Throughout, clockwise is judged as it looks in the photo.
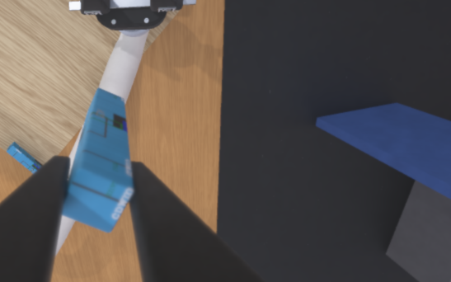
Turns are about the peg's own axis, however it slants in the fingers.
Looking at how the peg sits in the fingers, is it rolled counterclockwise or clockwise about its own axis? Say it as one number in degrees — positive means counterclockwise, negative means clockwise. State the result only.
-18.2
